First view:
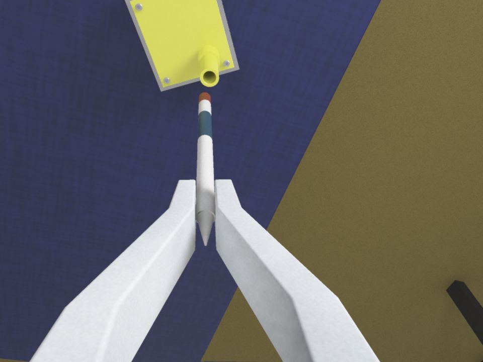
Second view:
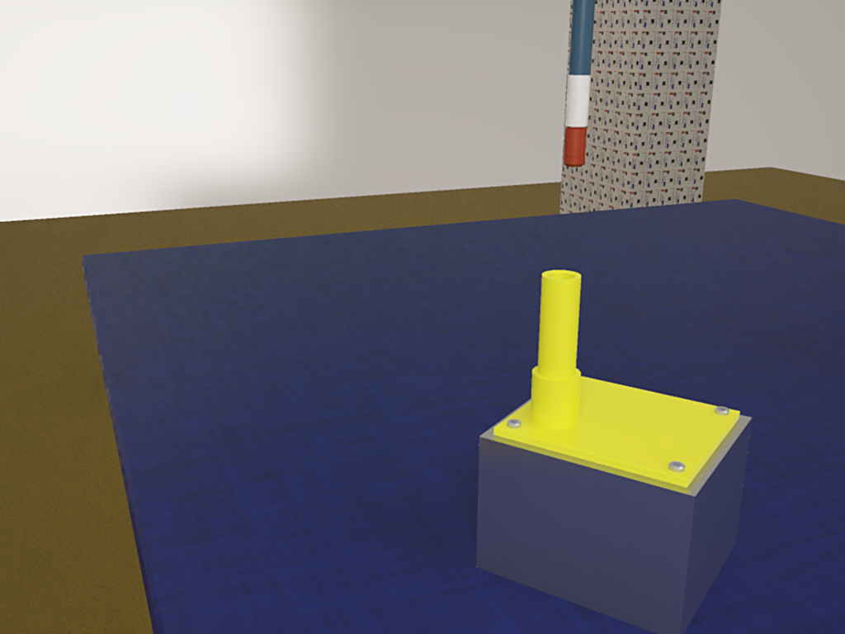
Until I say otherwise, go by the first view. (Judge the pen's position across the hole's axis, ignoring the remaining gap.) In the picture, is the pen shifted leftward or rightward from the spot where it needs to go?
It's shifted leftward.
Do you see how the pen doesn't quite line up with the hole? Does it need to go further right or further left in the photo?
It needs to go further right.
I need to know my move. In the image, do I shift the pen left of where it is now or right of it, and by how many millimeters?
Right of it, 4 mm
